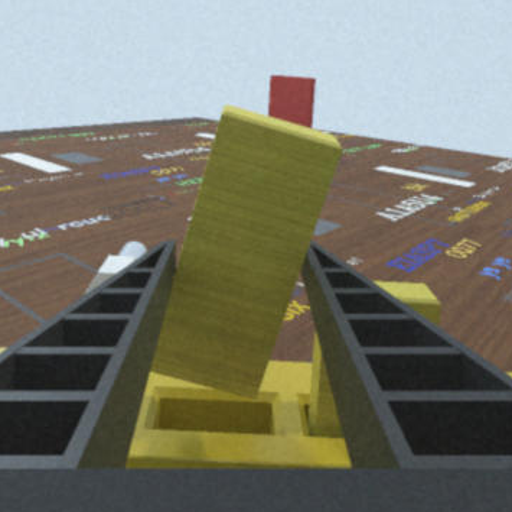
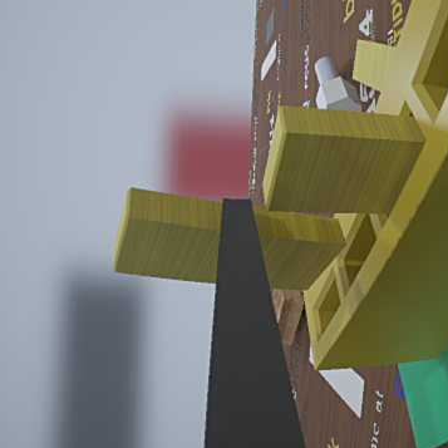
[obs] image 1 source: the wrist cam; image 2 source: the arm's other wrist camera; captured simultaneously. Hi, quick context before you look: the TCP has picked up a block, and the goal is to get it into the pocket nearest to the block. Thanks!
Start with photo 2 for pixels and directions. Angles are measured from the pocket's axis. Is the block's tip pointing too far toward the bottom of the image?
Yes

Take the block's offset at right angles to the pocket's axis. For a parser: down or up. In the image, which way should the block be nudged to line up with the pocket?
up

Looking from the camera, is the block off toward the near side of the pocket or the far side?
Far side

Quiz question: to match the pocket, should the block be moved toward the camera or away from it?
Toward it

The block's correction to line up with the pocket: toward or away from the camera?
Toward

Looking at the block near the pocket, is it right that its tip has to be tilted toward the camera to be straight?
Yes
